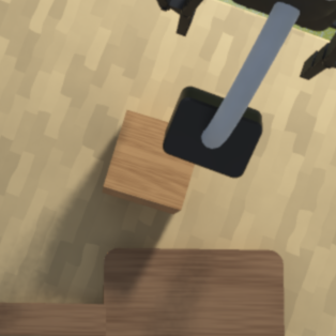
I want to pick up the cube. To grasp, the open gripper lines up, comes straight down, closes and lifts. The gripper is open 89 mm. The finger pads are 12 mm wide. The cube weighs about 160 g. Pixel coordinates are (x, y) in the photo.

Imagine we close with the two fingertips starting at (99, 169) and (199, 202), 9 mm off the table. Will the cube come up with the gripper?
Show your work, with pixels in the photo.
Way in: clear.
The fingers overlap it by 55 mm from their tips.
Width at the pads: 63 mm
Once gripped, the pads press on it head-on.
Weight: about 160 g
Center of mass: (151, 164), 15 mm horizontally from the middle of where it's gripped
The pads can hold that.
Answer: Yes
